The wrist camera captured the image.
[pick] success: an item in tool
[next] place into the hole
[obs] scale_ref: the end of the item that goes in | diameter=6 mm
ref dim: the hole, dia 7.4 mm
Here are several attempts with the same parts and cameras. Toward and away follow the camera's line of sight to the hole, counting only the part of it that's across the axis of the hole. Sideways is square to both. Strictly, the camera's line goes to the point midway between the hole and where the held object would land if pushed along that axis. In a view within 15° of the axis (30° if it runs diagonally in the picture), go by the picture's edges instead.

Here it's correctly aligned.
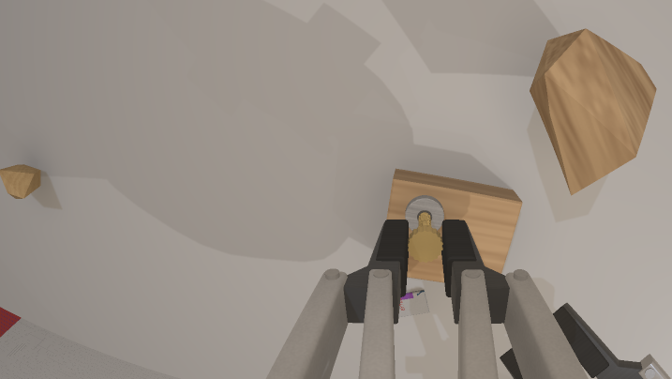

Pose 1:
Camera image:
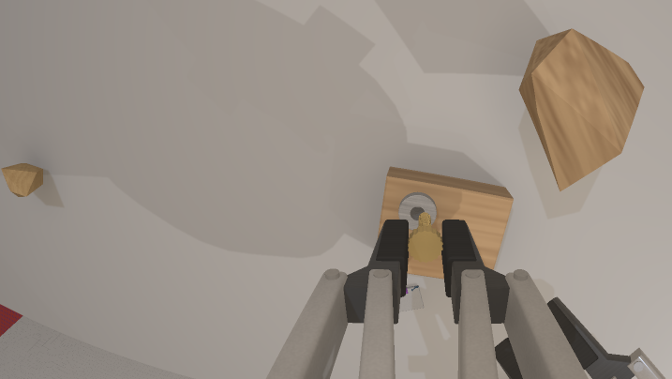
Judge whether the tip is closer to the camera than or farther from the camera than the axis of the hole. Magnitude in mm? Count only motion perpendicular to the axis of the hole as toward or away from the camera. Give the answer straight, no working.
0.0 mm

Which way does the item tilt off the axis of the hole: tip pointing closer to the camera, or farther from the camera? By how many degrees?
0 degrees
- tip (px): (424, 217)
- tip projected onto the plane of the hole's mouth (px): (424, 213)

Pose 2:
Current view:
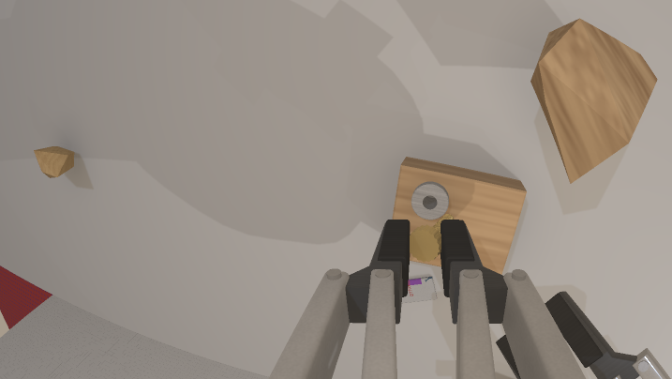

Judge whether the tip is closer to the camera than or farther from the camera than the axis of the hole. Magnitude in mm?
farther, 3.2 mm

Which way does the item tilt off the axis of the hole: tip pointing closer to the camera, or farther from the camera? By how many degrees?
closer, 2 degrees
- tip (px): (448, 219)
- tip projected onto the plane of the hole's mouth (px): (449, 211)

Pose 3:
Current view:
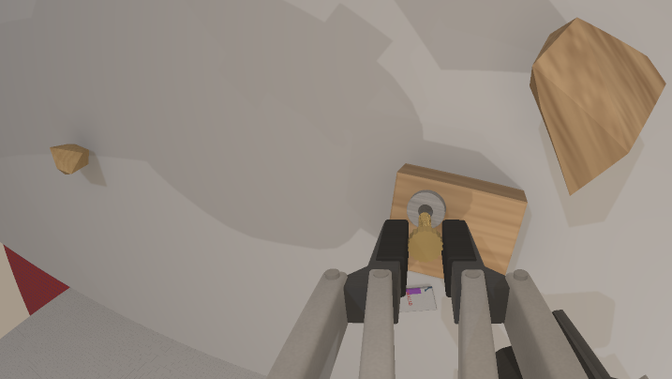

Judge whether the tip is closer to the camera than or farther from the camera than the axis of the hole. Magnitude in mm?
farther, 1.9 mm
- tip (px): (424, 217)
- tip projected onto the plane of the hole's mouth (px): (425, 215)

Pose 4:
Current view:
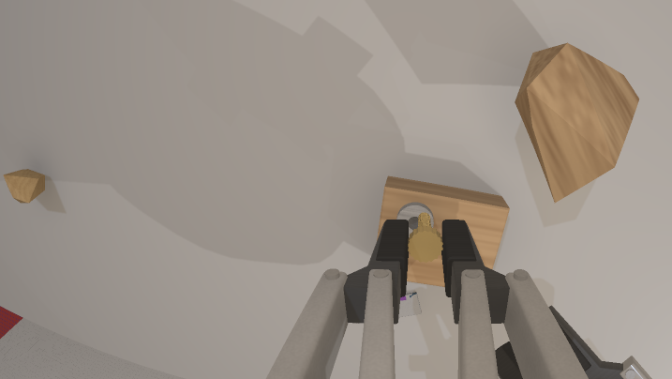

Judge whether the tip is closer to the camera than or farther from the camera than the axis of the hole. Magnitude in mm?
closer, 6.0 mm

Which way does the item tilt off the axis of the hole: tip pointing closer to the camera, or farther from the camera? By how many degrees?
0 degrees
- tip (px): (424, 217)
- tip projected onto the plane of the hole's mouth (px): (424, 212)

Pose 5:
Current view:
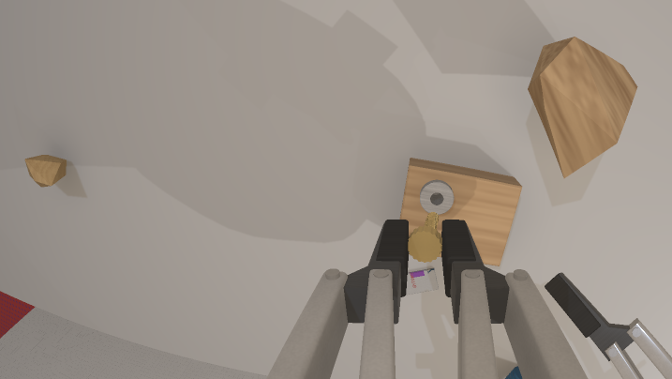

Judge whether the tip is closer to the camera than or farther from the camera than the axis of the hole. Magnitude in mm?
closer, 0.5 mm
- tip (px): (433, 217)
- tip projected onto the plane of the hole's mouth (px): (431, 198)

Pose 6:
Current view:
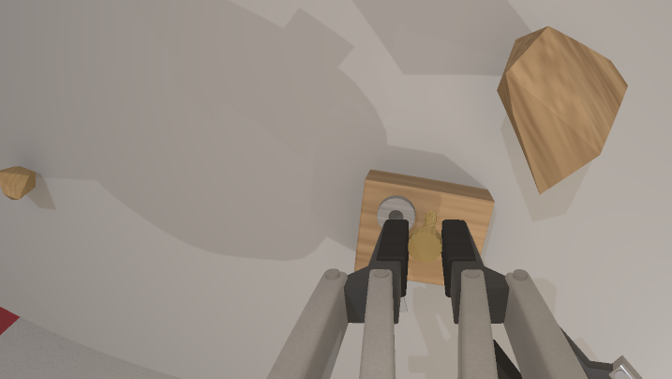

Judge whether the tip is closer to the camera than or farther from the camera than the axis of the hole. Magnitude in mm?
closer, 2.8 mm

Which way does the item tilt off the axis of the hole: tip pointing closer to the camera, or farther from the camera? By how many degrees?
closer, 3 degrees
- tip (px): (431, 215)
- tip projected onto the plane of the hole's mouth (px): (431, 213)

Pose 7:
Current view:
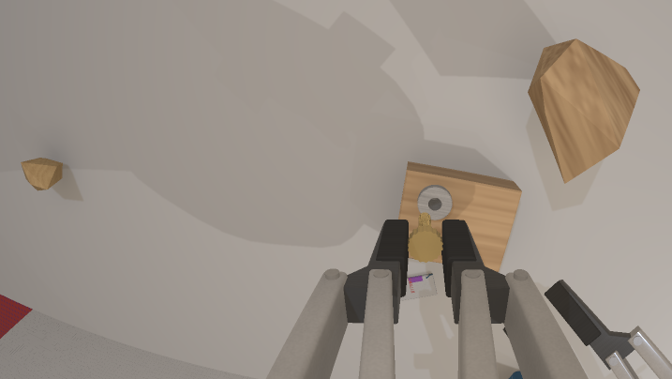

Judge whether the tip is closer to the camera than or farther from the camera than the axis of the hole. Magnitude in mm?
closer, 1.7 mm

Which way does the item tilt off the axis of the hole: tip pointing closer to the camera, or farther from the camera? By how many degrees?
0 degrees
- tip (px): (424, 217)
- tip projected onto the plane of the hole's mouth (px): (424, 201)
